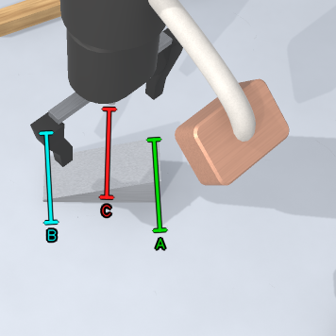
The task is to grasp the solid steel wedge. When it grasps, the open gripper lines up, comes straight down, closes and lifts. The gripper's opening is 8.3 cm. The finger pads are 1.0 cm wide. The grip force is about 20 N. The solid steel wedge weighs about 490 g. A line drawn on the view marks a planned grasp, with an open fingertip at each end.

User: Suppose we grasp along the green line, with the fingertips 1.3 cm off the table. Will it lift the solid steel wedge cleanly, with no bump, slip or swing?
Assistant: Yes
